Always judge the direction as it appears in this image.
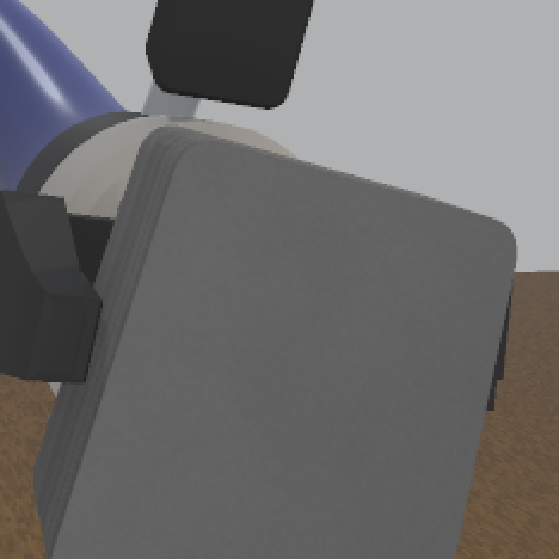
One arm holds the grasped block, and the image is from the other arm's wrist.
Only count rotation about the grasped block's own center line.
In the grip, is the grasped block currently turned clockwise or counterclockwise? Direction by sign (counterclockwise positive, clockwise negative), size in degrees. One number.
-6.1
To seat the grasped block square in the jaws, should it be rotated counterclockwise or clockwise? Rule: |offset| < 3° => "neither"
Counterclockwise
